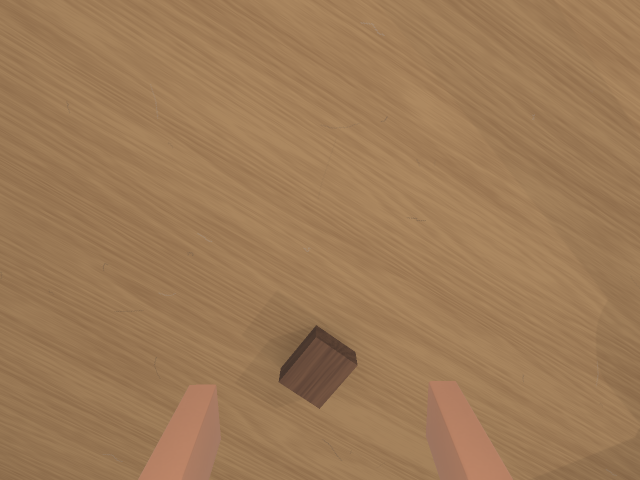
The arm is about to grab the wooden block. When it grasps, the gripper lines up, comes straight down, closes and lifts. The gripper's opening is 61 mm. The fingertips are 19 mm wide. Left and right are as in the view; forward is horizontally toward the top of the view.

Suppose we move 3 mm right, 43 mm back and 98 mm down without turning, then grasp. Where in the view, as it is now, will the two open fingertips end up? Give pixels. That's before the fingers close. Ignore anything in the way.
(269, 365) and (386, 364)

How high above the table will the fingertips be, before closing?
6 mm

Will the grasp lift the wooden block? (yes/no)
yes

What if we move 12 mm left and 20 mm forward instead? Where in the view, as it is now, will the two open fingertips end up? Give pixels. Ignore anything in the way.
(170, 351) and (387, 348)

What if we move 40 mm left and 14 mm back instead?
(89, 454) and (291, 451)
